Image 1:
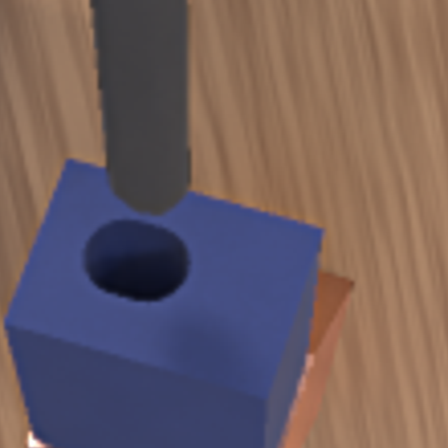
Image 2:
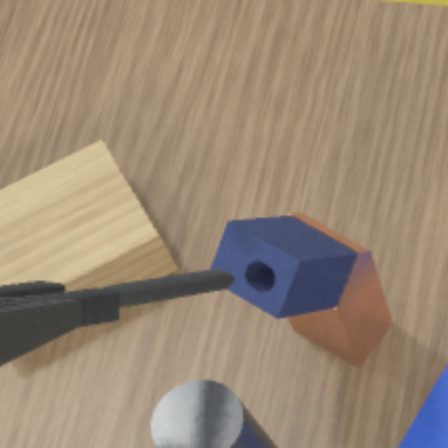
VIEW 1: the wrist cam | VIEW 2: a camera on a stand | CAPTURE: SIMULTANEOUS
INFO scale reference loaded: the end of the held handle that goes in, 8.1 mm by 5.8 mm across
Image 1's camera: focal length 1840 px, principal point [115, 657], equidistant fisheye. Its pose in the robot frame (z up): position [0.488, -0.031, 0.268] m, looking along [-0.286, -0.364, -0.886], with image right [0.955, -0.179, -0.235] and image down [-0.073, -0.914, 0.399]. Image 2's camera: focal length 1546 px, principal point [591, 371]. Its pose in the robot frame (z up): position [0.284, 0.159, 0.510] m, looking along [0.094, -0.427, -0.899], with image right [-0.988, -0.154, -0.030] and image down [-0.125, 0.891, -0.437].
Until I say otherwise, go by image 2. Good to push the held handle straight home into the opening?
No. Roll the held handle 6° clockwise, as seen from its rear end. Shift the held handle 2 mm towards the camera. Then guide it straight in.
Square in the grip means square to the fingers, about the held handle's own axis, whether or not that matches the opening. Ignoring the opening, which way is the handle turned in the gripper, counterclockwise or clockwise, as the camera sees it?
It's turned clockwise in the gripper.
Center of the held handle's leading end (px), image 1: [150, 198]
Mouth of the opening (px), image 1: [136, 260]
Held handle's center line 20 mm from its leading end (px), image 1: [144, 93]
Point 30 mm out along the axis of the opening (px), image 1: [124, 119]
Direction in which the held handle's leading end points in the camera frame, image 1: [0.04, 0.24, 0.97]
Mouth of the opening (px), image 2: [260, 276]
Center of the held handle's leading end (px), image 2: [228, 277]
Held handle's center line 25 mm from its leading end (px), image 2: [179, 285]
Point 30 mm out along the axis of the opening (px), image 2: [205, 284]
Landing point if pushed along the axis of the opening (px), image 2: [255, 273]
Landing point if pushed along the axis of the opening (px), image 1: [154, 264]
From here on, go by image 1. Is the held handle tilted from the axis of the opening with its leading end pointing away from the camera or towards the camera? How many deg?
1° towards
